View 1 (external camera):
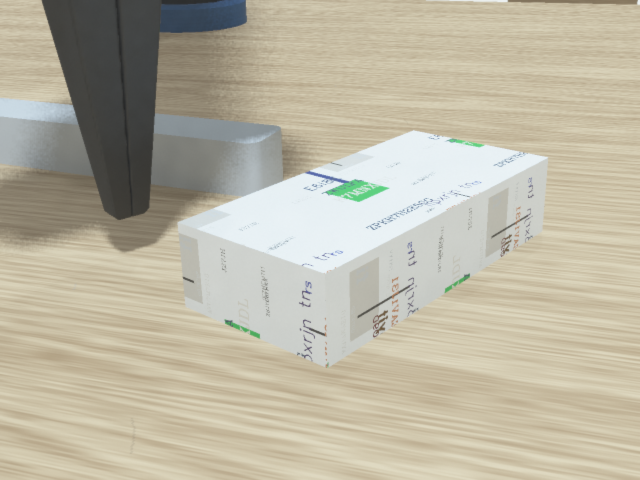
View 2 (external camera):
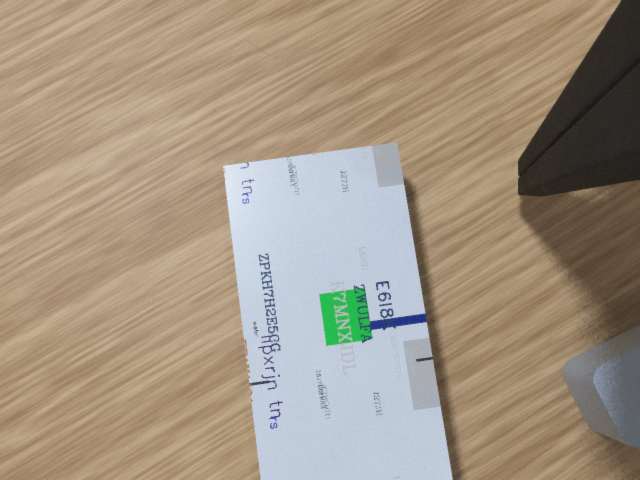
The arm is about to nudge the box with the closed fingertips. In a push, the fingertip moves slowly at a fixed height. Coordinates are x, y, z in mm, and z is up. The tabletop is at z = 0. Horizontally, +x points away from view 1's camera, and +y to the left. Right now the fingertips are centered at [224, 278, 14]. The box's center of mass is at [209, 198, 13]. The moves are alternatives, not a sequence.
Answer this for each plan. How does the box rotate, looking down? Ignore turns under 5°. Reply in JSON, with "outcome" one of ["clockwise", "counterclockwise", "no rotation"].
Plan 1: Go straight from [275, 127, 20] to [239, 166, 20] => {"outcome": "no rotation"}
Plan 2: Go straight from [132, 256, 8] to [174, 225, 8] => {"outcome": "no rotation"}
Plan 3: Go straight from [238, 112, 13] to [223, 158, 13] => {"outcome": "counterclockwise"}
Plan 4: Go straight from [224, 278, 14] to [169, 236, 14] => {"outcome": "counterclockwise"}
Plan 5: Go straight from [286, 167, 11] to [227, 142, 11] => {"outcome": "clockwise"}
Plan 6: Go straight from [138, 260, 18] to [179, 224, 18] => {"outcome": "no rotation"}
